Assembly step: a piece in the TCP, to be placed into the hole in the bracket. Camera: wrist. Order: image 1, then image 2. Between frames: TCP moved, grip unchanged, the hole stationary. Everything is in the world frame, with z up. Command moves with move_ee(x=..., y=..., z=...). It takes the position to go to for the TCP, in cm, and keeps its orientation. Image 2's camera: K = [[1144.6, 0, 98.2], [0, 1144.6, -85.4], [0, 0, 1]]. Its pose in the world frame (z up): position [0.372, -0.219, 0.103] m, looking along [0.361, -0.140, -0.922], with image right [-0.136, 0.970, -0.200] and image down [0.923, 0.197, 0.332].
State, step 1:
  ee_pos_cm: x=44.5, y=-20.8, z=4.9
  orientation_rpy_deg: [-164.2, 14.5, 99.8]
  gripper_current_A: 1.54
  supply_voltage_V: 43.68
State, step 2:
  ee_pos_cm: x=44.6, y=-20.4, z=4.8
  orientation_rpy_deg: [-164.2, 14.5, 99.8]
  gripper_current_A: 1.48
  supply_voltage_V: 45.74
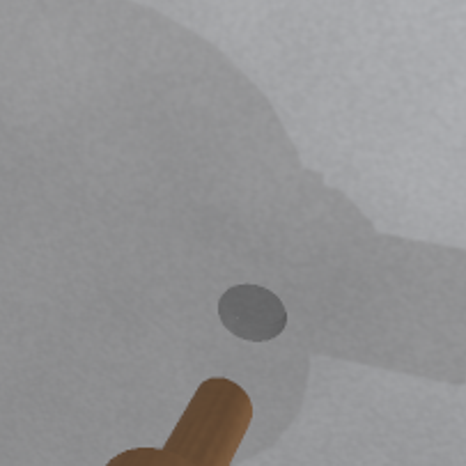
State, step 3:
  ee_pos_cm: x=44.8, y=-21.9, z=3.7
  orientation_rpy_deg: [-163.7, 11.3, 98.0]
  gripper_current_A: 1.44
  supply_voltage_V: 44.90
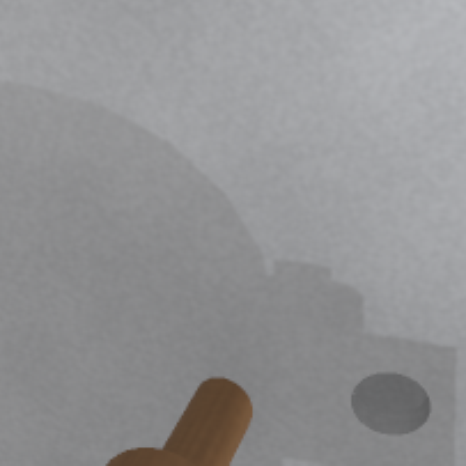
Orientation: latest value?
[-163.7, 11.3, 98.0]
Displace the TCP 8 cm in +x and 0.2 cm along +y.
move_ee(x=52.8, y=-21.7, z=3.7)
